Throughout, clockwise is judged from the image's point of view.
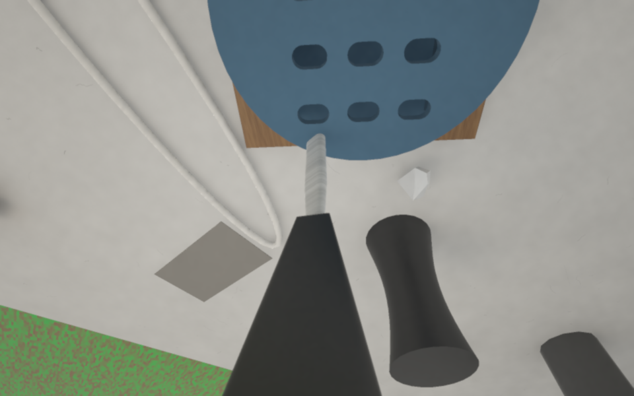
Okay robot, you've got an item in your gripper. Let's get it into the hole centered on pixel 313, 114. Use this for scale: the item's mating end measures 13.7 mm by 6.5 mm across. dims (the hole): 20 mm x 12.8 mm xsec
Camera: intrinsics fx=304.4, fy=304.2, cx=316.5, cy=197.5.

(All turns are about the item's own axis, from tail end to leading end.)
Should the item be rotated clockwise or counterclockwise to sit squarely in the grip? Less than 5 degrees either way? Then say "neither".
Clockwise
